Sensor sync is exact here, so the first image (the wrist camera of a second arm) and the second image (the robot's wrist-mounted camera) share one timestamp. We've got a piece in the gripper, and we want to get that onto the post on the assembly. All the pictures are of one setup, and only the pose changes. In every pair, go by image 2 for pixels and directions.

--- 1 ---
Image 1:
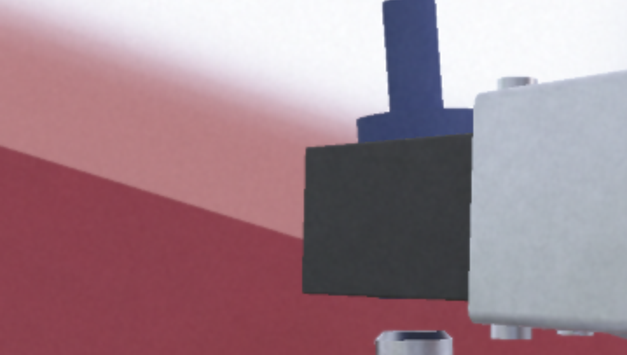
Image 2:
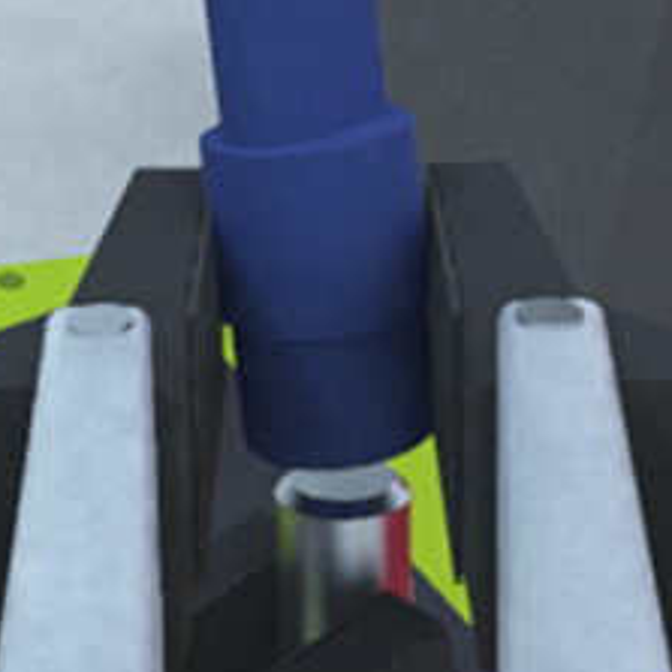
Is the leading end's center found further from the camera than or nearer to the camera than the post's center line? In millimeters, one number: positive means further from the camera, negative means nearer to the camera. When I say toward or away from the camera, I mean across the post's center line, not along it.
-3.2

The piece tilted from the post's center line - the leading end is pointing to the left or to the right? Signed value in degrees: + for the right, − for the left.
5
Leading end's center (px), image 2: (341, 430)
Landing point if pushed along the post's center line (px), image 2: (342, 492)

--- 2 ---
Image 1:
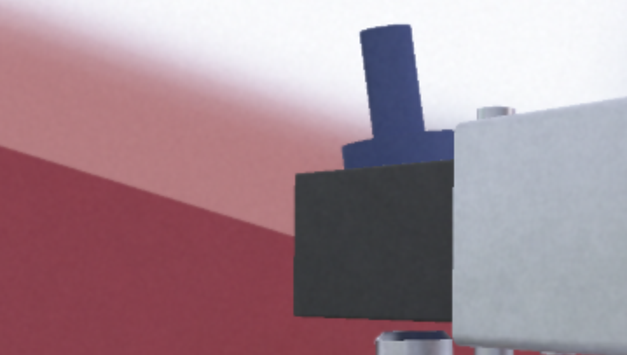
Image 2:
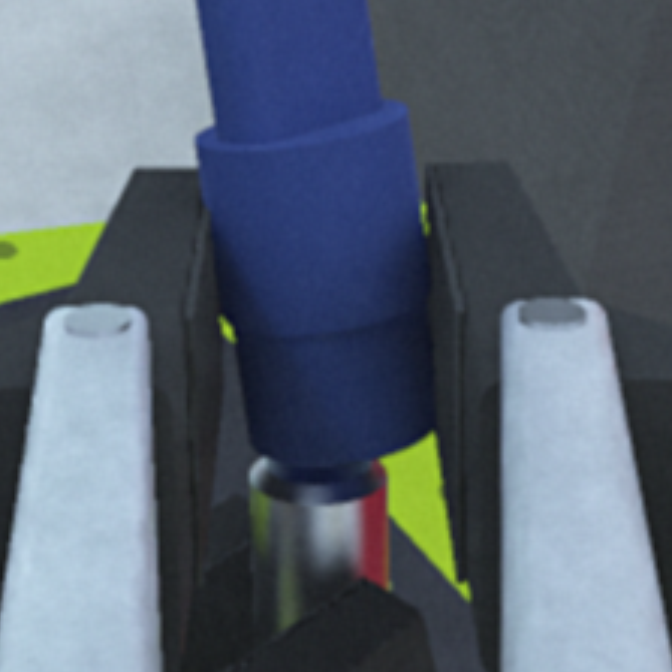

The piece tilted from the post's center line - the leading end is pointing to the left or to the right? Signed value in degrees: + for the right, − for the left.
7
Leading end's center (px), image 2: (346, 428)
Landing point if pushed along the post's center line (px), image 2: (347, 460)

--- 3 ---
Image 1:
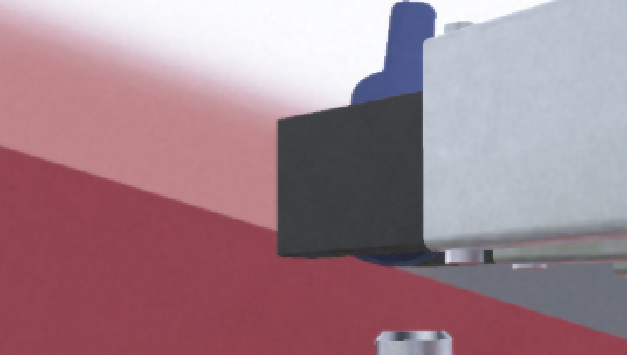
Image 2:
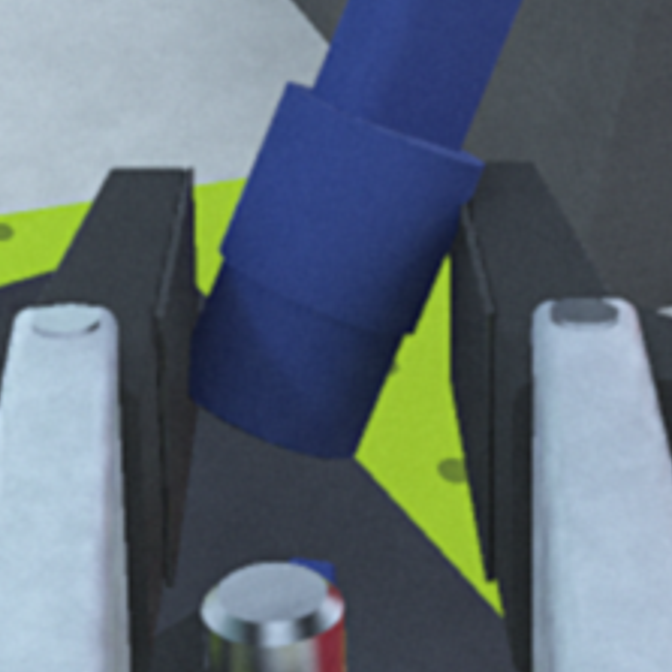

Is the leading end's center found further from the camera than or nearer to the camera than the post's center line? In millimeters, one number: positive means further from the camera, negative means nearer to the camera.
4.5

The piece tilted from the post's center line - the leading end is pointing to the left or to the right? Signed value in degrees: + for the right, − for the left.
-25
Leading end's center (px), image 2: (265, 414)
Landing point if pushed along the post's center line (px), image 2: (272, 564)

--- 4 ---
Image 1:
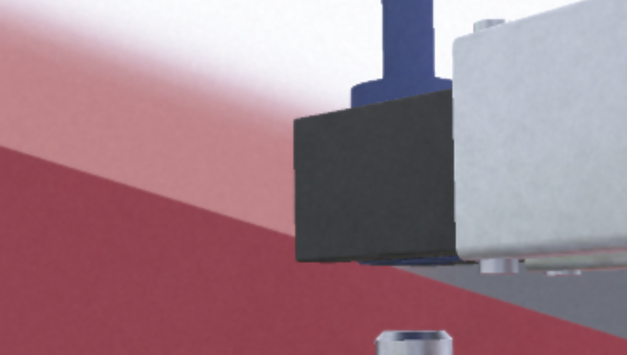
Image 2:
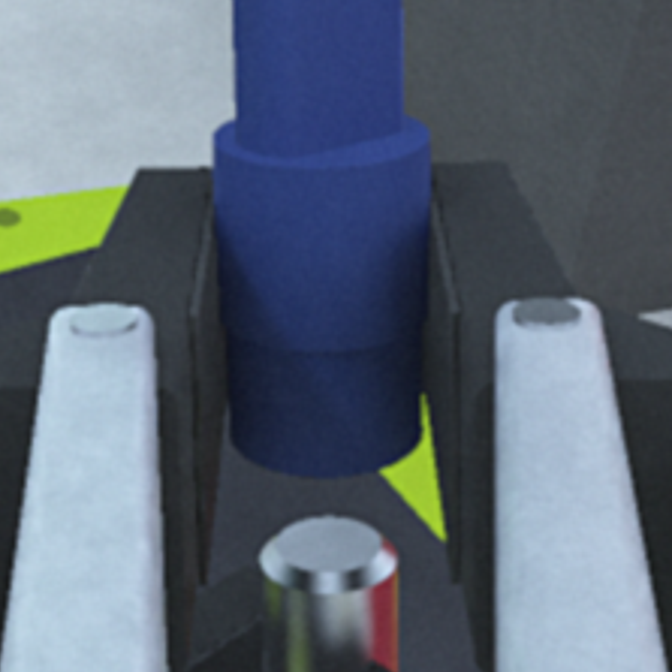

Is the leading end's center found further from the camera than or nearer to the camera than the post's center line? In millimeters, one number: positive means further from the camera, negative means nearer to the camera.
0.0

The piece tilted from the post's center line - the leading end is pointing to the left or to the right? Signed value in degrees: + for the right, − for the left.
0
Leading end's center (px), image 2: (326, 433)
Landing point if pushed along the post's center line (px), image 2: (328, 544)
